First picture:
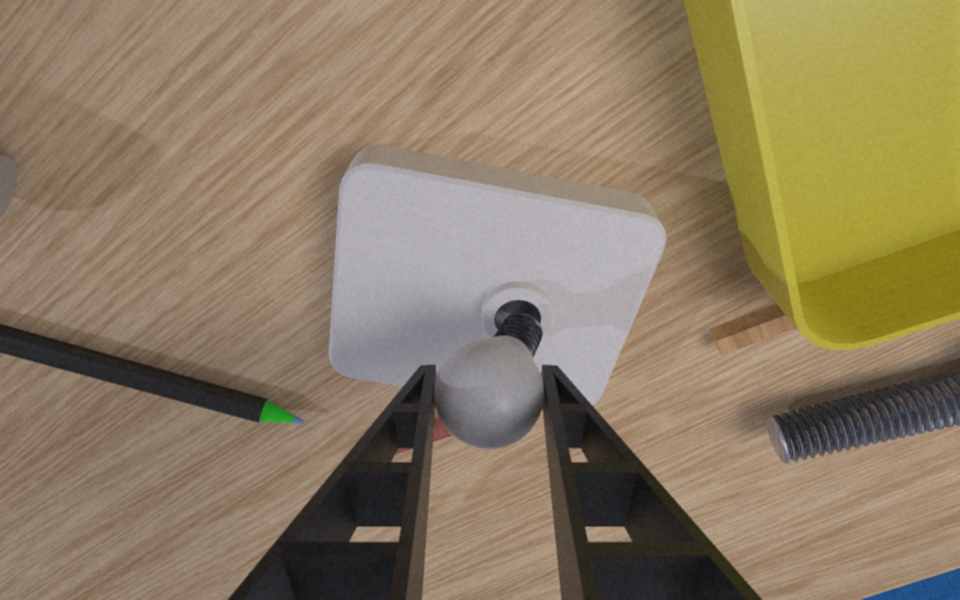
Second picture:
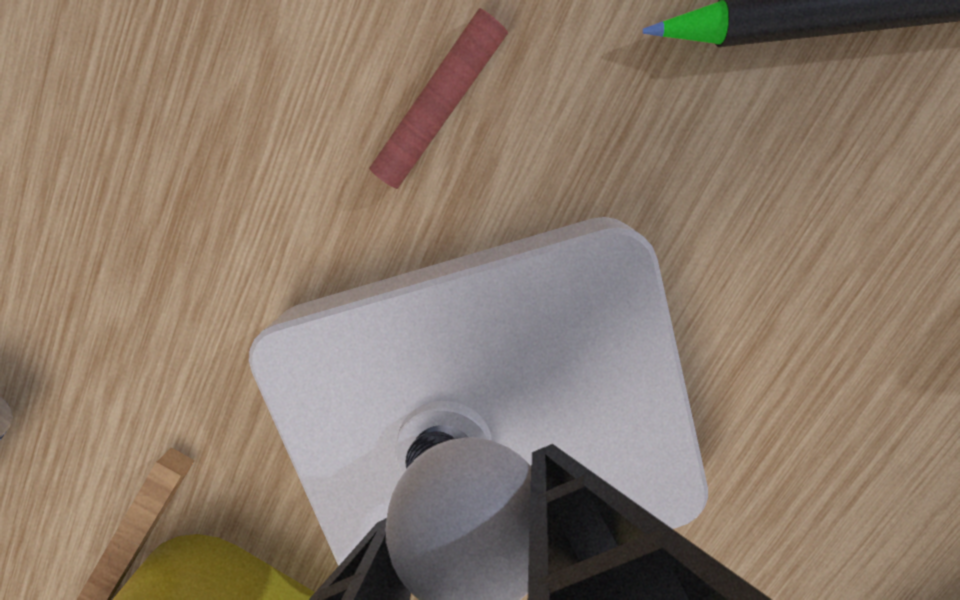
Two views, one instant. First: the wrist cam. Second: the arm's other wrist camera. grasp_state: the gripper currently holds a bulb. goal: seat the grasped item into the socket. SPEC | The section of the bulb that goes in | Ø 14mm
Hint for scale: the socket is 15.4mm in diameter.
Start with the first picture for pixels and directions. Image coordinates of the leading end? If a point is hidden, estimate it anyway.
(523, 329)
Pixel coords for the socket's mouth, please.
(517, 319)
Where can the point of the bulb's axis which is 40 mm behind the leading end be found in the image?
(478, 412)
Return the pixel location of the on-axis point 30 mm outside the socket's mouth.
(523, 380)
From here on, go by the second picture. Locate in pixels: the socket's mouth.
(443, 453)
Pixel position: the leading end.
(432, 458)
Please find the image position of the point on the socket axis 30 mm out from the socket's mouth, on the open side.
(429, 537)
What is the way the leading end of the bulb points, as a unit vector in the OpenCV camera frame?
[-0.29, -0.11, 0.95]
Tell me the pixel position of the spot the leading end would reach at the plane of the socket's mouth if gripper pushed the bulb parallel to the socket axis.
(434, 450)
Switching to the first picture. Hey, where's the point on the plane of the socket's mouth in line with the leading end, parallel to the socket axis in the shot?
(522, 323)
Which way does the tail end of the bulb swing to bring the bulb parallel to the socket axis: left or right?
right
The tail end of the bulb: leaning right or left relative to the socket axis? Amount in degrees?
left, 21°
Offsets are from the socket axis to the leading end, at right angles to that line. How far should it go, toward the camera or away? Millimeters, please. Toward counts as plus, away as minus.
+1.8 mm
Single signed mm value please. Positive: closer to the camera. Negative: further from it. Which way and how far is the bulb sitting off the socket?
-1.8
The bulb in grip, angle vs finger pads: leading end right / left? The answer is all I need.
right
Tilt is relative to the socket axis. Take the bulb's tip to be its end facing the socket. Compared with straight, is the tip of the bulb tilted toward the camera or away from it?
The tip is tilted 3° away from the camera.
